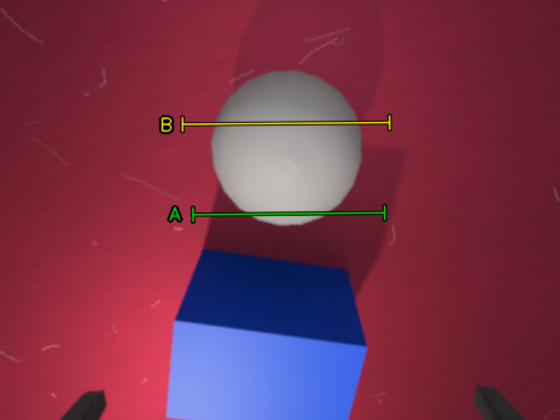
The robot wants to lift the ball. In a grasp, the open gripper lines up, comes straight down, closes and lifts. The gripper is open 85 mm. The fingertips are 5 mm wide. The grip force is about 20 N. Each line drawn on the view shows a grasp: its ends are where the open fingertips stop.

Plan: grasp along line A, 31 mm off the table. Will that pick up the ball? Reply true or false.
false
